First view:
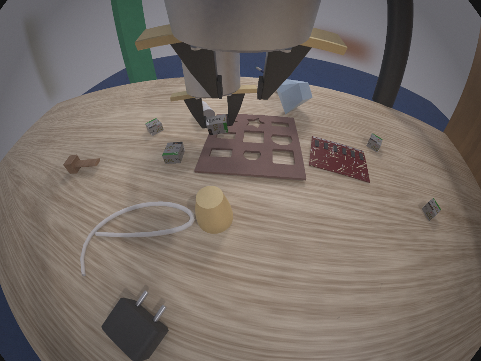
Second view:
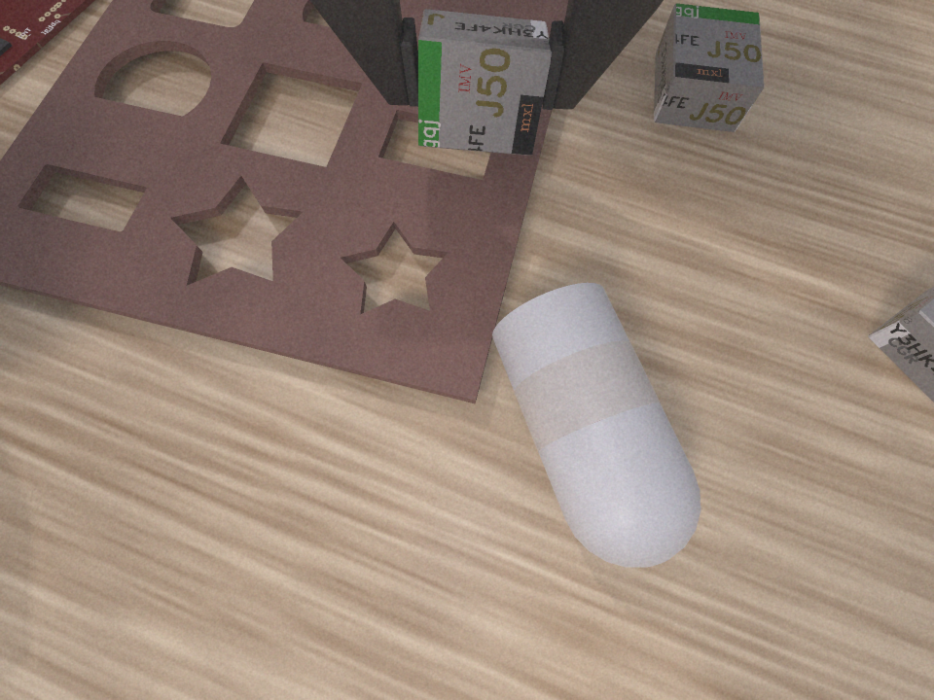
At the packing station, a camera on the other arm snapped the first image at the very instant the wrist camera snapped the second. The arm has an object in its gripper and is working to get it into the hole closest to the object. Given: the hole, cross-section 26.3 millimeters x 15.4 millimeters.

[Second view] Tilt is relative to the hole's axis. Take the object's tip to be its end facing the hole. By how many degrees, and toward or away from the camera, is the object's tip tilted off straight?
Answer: 18 degrees, toward the camera.
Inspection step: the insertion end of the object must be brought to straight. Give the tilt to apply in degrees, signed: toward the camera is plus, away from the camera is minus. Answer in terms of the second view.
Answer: -18°
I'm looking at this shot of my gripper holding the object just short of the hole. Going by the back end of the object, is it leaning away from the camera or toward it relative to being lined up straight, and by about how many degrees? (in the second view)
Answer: Away from the camera, 18°
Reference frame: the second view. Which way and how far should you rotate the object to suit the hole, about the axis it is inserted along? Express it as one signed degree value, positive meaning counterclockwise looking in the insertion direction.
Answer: -13°
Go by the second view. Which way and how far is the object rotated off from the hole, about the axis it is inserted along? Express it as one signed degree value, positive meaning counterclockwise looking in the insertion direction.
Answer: +13°
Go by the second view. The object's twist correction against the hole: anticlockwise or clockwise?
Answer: The twist correction is clockwise.
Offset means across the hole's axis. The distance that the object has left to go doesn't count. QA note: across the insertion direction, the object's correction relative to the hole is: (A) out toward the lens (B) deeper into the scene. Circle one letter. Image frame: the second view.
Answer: B
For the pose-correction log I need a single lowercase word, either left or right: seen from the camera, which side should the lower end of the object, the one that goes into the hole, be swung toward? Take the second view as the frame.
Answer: right
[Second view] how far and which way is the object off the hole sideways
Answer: 9.0 mm right
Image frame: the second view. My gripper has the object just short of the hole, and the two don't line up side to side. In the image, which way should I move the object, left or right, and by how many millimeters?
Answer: Left, 9.0 mm
